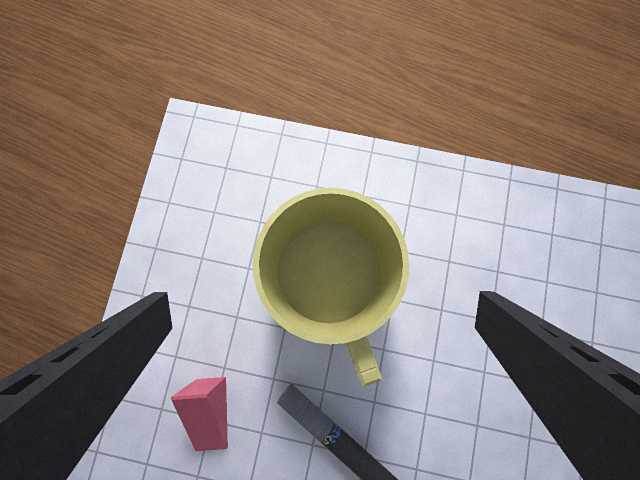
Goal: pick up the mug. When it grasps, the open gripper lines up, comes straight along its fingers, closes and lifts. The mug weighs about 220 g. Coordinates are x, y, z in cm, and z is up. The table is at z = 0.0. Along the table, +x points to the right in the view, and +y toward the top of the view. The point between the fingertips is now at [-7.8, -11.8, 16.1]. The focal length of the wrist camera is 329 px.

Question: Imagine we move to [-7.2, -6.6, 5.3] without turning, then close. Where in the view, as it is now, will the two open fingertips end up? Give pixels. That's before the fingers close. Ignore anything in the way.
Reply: [262, 217] and [403, 216]

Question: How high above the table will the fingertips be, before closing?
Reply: 5.3 cm

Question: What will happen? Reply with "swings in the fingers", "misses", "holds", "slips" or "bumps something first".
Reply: holds

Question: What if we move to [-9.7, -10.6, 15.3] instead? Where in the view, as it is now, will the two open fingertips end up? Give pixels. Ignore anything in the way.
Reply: [124, 271] and [403, 270]

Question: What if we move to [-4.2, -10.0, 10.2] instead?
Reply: [303, 264] and [492, 263]

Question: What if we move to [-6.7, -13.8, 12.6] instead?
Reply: [234, 357] and [467, 356]

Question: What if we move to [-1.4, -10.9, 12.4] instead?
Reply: [368, 281] and [591, 281]

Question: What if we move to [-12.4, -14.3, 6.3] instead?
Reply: [164, 343] and [320, 343]

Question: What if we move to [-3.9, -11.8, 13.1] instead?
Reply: [305, 305] and [543, 305]

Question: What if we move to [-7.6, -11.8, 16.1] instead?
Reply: [174, 310] and [481, 309]
